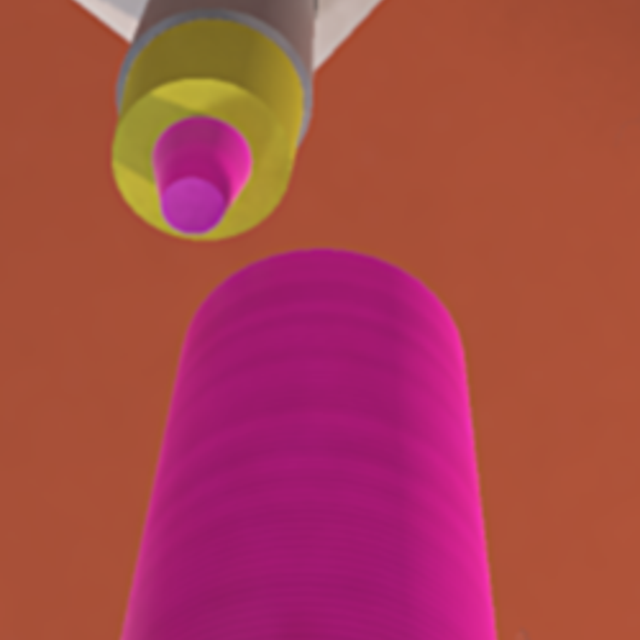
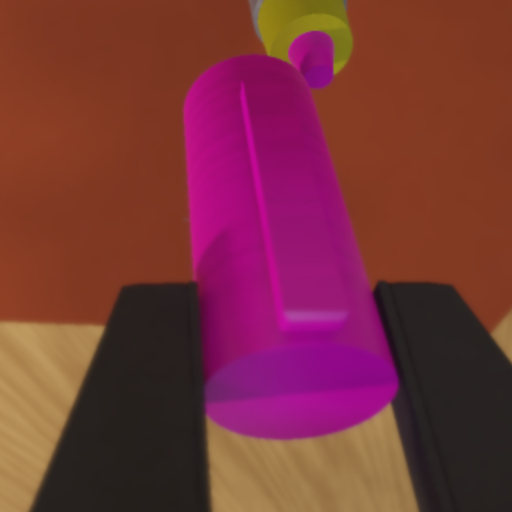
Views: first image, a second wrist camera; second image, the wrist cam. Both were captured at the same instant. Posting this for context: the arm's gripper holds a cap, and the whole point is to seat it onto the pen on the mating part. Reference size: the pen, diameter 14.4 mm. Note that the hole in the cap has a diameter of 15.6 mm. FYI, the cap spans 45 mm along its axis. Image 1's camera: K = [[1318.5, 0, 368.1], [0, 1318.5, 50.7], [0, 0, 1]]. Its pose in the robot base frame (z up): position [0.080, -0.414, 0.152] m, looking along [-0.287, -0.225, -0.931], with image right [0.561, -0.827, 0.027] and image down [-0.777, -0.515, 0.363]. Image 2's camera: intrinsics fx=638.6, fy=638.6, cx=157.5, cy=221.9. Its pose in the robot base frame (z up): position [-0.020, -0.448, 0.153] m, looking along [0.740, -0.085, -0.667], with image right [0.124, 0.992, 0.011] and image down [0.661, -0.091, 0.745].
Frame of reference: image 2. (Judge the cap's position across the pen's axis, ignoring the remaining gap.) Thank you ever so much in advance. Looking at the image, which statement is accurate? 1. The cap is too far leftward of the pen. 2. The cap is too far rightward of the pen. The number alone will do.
1
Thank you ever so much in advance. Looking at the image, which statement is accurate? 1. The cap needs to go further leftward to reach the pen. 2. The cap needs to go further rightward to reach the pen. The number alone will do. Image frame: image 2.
2
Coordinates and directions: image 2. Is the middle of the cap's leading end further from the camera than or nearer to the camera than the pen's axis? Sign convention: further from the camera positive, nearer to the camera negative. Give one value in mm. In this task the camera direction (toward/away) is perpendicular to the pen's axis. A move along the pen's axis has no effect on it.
-3.7
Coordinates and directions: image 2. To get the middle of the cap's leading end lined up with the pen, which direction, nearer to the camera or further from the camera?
further
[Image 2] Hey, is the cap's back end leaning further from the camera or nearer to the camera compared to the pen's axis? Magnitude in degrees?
nearer, 2°
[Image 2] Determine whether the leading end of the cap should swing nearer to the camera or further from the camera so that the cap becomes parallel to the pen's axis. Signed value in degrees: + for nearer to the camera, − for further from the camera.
+2
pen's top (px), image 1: (192, 206)
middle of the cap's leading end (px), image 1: (322, 366)
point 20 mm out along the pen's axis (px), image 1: (156, 383)
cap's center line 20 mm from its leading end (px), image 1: (311, 609)
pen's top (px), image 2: (318, 77)
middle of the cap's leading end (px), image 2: (247, 109)
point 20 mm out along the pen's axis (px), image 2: (346, 168)
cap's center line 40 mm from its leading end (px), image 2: (289, 349)
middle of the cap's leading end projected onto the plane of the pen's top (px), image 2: (241, 77)
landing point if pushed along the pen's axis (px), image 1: (323, 302)
